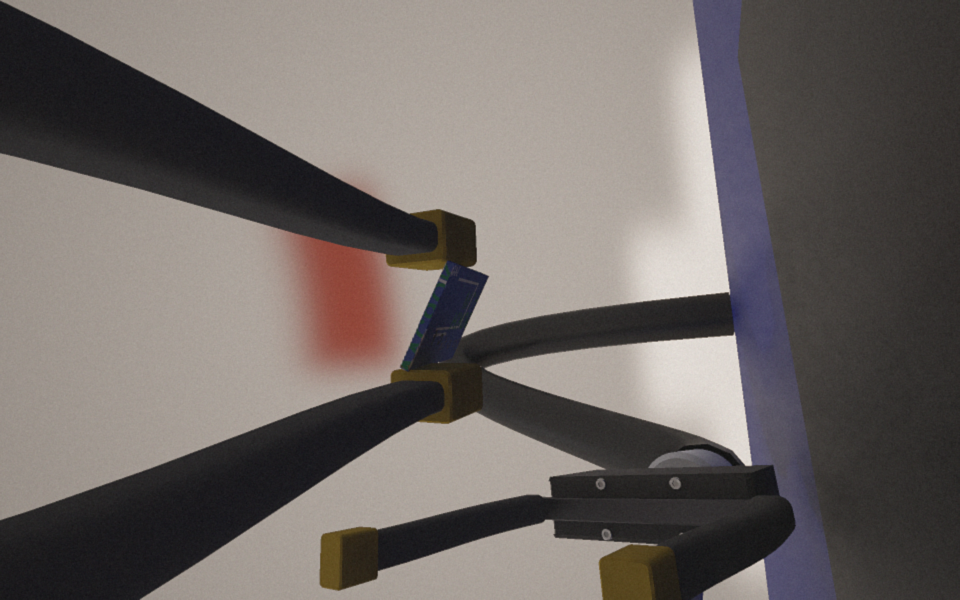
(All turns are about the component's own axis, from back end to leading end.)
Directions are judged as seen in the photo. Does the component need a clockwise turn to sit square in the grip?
no

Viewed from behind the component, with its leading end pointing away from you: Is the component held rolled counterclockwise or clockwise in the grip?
clockwise

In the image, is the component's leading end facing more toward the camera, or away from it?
away

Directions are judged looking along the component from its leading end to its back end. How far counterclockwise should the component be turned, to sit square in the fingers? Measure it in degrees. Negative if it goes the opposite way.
-27.3
